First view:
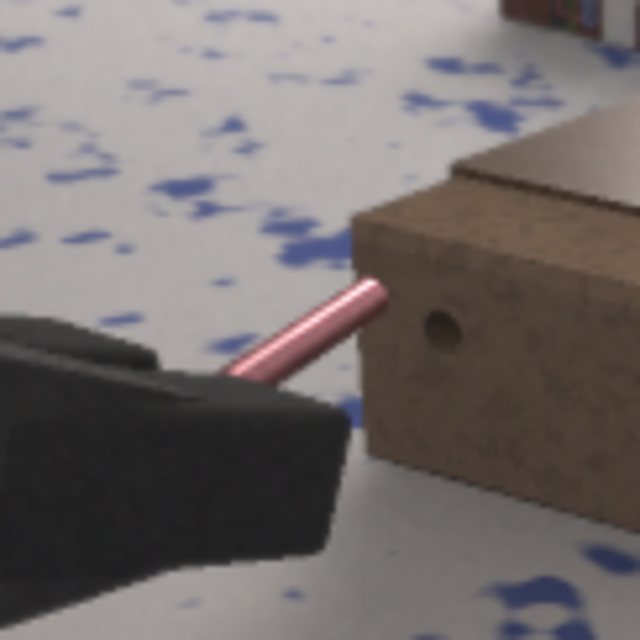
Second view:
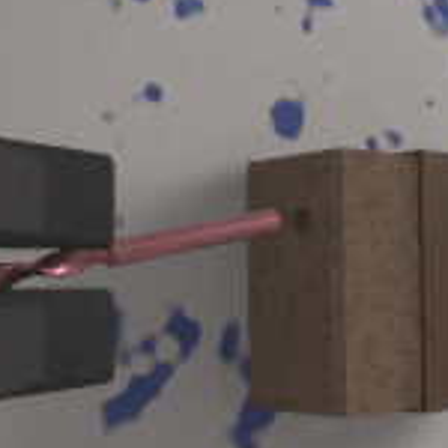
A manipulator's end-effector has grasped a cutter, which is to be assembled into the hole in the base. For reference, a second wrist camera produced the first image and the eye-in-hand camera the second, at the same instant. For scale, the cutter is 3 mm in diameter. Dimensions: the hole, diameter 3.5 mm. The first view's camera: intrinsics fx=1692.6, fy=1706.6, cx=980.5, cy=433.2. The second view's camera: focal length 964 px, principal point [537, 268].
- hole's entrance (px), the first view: [442, 331]
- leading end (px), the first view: [371, 296]
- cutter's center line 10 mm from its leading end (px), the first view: [300, 344]
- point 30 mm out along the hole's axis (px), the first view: [148, 475]
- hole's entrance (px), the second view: [301, 221]
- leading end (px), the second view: [274, 220]
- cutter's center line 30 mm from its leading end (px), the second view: [35, 269]
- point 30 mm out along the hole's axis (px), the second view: [84, 211]
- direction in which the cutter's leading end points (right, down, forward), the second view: [0.61, -0.21, 0.77]
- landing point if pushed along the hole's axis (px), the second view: [328, 223]
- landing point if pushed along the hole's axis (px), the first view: [445, 264]
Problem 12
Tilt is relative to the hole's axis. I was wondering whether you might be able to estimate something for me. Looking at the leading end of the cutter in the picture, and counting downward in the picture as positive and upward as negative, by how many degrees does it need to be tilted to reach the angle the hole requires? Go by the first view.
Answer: +6°
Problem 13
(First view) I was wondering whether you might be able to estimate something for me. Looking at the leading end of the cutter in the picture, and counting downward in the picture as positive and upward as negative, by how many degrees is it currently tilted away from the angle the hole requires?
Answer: -6°
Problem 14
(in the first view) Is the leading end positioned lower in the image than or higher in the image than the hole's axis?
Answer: higher
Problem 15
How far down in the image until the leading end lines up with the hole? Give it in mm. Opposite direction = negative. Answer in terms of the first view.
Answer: 5
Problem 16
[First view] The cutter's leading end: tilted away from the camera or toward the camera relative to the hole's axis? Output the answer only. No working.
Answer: away
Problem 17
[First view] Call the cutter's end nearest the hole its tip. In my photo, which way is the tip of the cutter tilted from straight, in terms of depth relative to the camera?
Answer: Away from the camera
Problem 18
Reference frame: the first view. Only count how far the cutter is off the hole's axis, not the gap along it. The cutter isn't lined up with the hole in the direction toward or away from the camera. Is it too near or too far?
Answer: Too near
